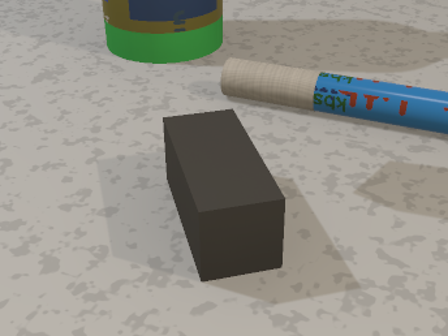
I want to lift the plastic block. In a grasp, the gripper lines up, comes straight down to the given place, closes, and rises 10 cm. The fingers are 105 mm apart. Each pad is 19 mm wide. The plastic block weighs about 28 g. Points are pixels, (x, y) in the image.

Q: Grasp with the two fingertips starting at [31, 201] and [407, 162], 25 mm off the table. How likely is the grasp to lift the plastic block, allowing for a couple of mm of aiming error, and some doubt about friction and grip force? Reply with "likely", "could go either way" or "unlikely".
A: could go either way
